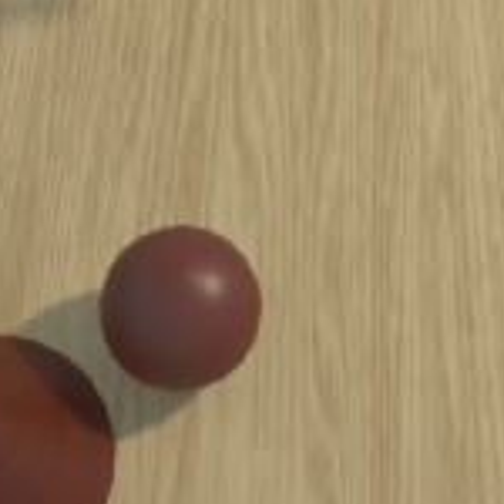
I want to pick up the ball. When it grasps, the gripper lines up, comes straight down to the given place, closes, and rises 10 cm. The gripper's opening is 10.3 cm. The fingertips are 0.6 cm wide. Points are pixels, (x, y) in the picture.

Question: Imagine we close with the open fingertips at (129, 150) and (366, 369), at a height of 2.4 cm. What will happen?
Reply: A finger catches its edge, and pushes it aside.
